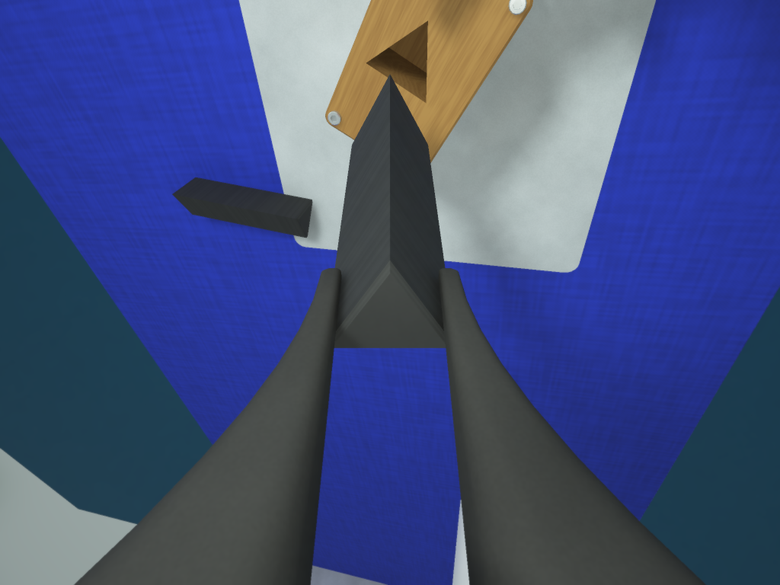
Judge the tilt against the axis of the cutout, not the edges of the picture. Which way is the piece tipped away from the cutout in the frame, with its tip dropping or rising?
rising
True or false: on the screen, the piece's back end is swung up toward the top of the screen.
False
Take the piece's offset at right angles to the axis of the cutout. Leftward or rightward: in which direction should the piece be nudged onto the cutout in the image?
Leftward
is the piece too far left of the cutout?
no
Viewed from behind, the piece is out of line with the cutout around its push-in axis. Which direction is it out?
Counterclockwise
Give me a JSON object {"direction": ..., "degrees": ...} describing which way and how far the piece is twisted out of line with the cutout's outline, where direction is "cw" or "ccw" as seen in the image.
{"direction": "ccw", "degrees": 27.5}
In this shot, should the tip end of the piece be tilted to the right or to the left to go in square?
It should be tilted to the right.
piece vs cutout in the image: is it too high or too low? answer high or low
low
